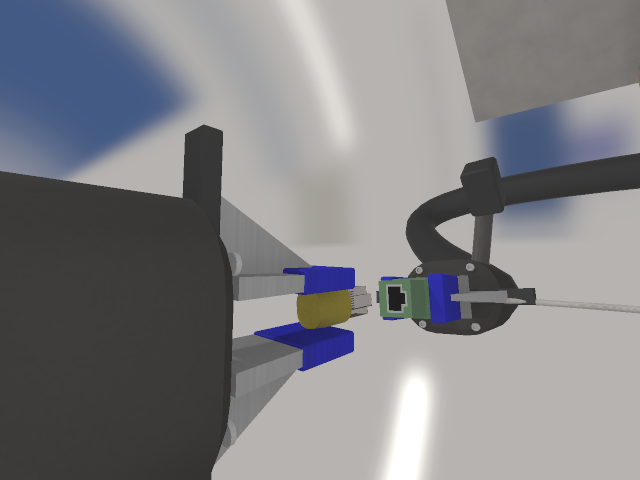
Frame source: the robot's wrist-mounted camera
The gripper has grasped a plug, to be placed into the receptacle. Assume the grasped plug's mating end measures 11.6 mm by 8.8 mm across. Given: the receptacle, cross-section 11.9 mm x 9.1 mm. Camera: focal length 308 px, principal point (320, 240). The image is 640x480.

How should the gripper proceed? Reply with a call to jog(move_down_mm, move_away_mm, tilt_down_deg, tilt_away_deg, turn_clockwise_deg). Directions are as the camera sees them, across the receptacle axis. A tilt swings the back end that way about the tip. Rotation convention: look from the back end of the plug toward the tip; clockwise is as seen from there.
jog(0.1, 0.0, -5, 1, 0)
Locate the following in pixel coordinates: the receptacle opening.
(394, 298)
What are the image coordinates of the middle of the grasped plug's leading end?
(360, 299)
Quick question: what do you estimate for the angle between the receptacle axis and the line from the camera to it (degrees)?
29°
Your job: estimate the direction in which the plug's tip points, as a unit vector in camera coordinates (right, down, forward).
[0.66, 0.04, 0.75]
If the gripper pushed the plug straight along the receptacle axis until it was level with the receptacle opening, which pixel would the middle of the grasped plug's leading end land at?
(394, 298)
